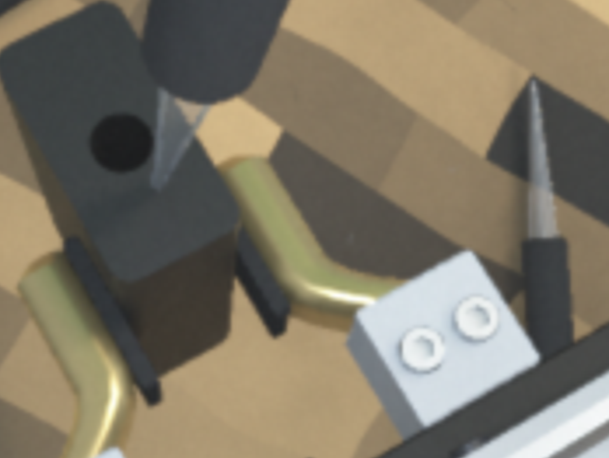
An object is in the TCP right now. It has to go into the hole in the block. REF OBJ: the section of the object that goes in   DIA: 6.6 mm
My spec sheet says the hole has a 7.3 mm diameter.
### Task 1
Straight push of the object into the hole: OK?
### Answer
Not yet. Tilt the object's back end 8 deg to the left, pivoting on its tip. Move the object 3.4 mm to the left and 5.7 mm away from the viewer. Then guide it straight in.
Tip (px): [157, 184]
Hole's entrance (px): [121, 142]
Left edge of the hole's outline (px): [89, 146]
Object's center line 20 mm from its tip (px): [178, 119]
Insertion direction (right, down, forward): [-0.06, 0.25, 0.97]
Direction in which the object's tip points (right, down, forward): [-0.20, 0.24, 0.95]
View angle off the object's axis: 20 deg
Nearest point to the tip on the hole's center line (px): [121, 142]
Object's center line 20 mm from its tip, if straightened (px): [150, 118]
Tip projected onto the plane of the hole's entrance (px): [158, 185]
